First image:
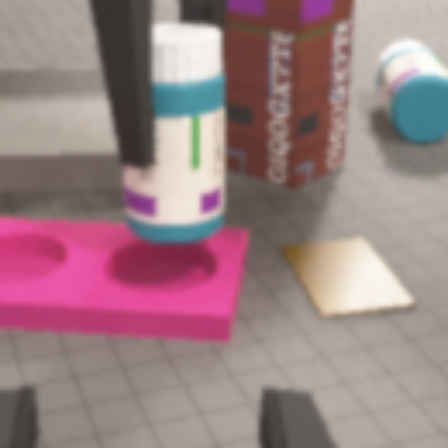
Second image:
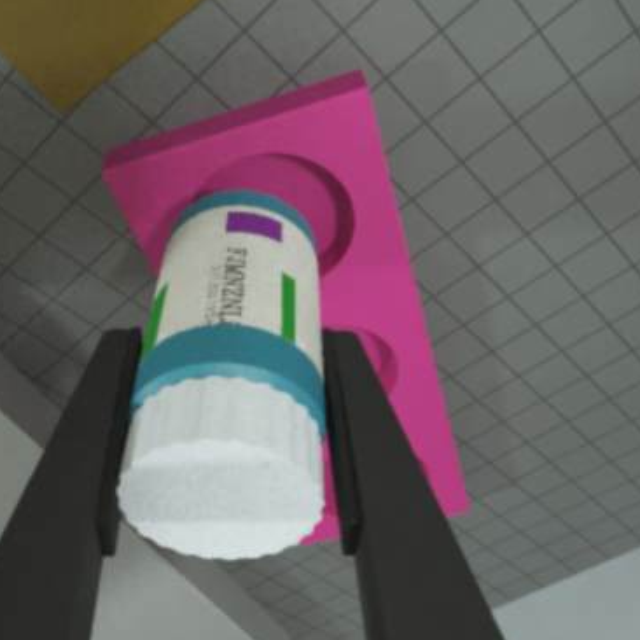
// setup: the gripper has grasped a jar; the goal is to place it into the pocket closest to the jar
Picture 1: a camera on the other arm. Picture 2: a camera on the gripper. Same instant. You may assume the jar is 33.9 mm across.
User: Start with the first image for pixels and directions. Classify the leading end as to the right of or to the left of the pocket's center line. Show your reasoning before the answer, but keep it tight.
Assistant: Leading end at (174, 228), pocket at (160, 264)
Gap along the axis ≈ 11.4 mm
Pushed straight in, it lands at (175, 257)
Its miss has a component of 15.0 px to the right
Scale that way ≈ 2.82 px/mm
Offset = 15.0 / 2.82 = 5.3 mm
Answer: right

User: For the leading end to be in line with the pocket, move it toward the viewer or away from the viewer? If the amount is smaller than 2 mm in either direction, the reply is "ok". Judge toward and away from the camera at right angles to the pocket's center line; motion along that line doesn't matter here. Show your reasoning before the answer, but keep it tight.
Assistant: The first image: leading end at (174, 228), pocket at (160, 264)
The second image: leading end at (242, 248), pocket at (271, 228)
Let g be the gap along the axis, d the offset away from the first image's camera, and s the offset to the right in the first image
s ≈ 5.3 mm
In the first image it looks 12.5 mm out along the axis: 0.89 g + 0.46 d = 12.5
In the second image it looks -7.0 mm across the axis (right is positive): -0.91 d - 0.41 s = -7.0
Solving: g = 11.3 mm, d = 5.3 mm
Answer: toward

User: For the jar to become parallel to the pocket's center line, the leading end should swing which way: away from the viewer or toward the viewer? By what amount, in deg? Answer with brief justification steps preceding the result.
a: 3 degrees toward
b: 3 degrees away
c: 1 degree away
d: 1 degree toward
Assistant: If it were straight, the jar would be seen about 65° from end-on
It's seen about 68° from end-on
Its tail end leans 68 - 65 = 3° away from the viewer, so its leading end points toward the viewer
Answer: b

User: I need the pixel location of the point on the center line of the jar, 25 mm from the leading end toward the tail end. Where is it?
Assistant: (173, 159)

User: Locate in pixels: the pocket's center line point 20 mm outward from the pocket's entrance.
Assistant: (158, 212)

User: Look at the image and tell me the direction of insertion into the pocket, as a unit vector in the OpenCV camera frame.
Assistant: [0.03, 0.86, 0.51]

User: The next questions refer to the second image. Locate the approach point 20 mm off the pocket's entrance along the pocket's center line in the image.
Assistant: (274, 278)

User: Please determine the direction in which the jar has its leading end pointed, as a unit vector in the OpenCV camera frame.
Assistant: [0.05, -0.62, 0.78]

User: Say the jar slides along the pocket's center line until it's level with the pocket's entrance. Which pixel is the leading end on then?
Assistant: (241, 221)
